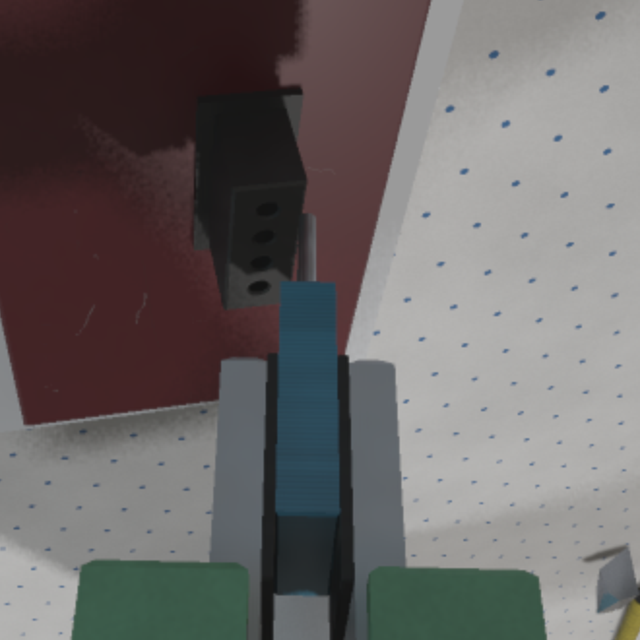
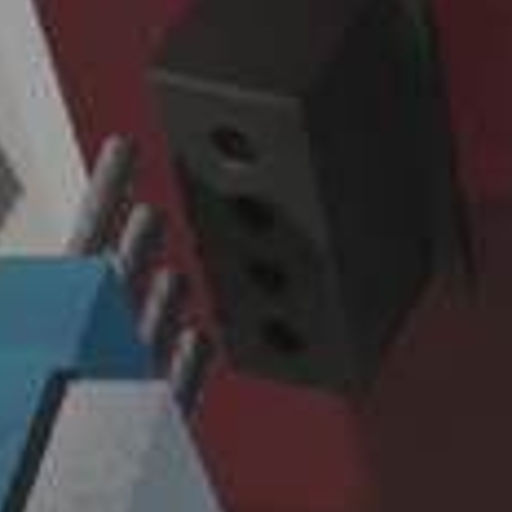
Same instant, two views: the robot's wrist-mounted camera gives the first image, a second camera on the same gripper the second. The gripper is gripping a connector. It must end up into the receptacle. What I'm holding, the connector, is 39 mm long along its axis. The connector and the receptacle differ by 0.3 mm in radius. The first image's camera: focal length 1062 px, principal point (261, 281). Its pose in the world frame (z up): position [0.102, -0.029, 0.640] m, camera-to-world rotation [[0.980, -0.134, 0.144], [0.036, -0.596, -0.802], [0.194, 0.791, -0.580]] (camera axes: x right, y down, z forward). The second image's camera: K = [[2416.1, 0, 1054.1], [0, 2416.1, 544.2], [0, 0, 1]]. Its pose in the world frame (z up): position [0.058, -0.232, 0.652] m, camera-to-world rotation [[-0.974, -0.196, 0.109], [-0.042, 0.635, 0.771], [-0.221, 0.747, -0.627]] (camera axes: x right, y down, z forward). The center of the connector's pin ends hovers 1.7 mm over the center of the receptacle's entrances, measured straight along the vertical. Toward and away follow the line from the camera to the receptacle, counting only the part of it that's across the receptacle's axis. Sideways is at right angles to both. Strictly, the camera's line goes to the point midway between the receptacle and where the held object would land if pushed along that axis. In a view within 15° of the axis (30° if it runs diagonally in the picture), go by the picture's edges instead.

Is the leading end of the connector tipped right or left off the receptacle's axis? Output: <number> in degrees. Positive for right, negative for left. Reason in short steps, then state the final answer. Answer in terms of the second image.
Leading end at (162, 249)
10 mm back along its center line: (120, 374)
If it were straight, that would be at (81, 370)
The difference has a component of 35.4 px right
At about 19.22 px/mm, that's 35.4 / 19.22 = 1.8 mm
Its tail end leans asin(1.8 / 10) = 10° that way, so its leading end points left
Answer: -10
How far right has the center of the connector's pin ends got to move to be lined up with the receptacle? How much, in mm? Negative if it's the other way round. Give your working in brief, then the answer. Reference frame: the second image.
Leading end at (162, 249), receptacle at (257, 248)
Gap along the axis ≈ 1.7 mm
Pushed straight in, it lands at (176, 229)
Its miss has a component of 78.4 px left
Scale that way ≈ 18.17 px/mm
Offset = 78.4 / 18.17 = 4.3 mm
Answer: 4.3
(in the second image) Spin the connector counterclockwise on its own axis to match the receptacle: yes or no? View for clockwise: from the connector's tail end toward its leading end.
no
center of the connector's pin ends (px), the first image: (305, 258)
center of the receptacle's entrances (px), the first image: (263, 251)
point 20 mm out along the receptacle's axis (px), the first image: (297, 388)
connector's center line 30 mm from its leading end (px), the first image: (304, 478)
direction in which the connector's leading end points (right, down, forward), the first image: [0.03, -0.80, 0.60]
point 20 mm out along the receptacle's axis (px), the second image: (96, 499)
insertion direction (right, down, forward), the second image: [0.22, -0.75, 0.63]
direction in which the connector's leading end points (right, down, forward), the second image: [0.00, -0.77, 0.64]
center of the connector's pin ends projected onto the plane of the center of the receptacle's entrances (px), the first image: (302, 247)
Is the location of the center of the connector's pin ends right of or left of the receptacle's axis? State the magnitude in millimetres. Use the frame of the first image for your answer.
right, 4.9 mm
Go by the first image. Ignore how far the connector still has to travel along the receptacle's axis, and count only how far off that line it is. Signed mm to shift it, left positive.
4.9 mm
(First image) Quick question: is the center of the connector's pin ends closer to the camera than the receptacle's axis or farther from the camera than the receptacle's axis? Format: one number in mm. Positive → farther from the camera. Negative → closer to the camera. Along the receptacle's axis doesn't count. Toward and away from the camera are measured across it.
1.3
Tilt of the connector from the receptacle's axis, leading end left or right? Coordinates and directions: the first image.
right
